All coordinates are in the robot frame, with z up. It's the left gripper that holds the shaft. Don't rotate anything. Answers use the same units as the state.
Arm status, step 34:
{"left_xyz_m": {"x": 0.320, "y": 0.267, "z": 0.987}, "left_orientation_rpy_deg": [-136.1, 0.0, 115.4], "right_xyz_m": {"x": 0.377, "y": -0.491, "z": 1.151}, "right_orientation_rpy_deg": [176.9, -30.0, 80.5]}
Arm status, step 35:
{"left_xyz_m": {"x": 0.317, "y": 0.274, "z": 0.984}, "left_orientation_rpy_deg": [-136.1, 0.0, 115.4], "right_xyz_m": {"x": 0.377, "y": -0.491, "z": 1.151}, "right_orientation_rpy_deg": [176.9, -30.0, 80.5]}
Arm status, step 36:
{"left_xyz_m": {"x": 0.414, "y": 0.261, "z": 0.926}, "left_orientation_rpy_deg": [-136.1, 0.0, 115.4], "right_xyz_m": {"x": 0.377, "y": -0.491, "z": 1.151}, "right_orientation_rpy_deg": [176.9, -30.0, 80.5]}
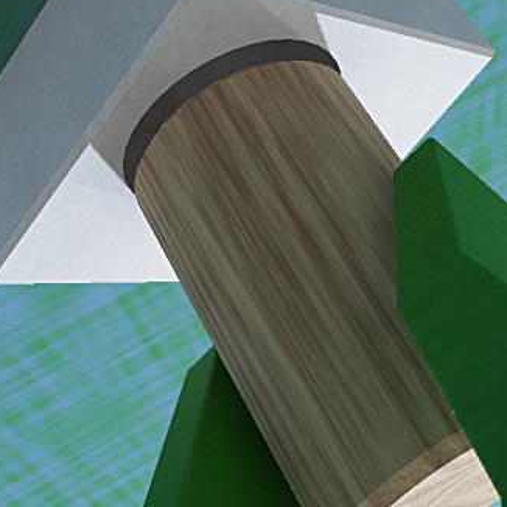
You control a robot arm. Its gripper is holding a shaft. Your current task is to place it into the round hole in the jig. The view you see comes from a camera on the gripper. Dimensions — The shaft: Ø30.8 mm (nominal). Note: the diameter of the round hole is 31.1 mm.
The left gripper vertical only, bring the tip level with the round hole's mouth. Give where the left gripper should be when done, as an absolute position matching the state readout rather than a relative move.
{"x": 0.414, "y": 0.261, "z": 0.925}
